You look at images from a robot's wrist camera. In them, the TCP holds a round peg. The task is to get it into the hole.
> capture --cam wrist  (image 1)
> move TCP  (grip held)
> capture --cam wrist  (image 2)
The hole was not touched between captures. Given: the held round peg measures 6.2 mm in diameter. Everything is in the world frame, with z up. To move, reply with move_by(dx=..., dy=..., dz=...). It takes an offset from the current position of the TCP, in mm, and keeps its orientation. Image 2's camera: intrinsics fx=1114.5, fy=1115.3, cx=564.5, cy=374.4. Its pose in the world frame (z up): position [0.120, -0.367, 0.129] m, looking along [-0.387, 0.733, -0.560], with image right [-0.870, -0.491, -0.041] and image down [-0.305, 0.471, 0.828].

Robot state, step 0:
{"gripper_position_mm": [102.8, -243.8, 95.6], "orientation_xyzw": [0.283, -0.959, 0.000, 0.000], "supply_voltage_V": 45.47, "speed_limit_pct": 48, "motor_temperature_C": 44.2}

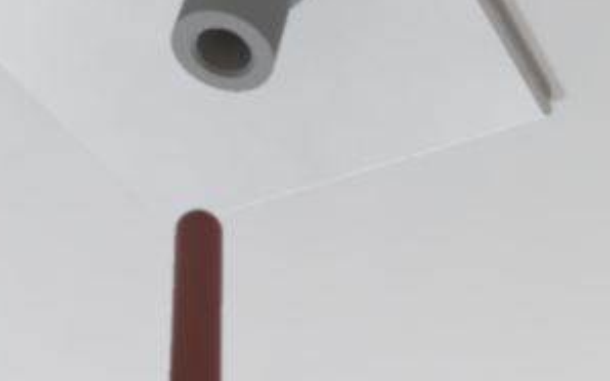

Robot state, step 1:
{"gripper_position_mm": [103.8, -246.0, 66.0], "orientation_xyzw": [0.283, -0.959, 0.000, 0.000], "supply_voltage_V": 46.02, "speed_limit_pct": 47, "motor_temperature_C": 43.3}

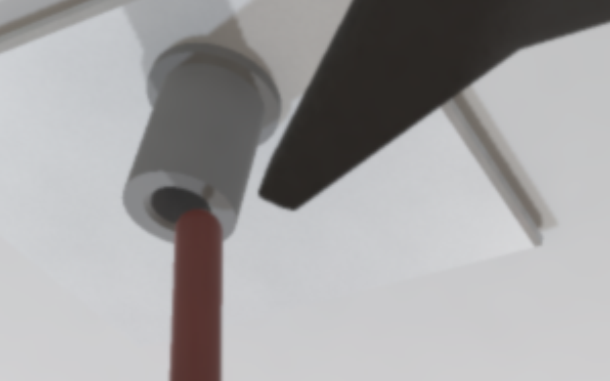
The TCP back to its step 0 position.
move_by(dx=-1.0, dy=2.2, dz=29.6)
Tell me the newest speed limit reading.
47%
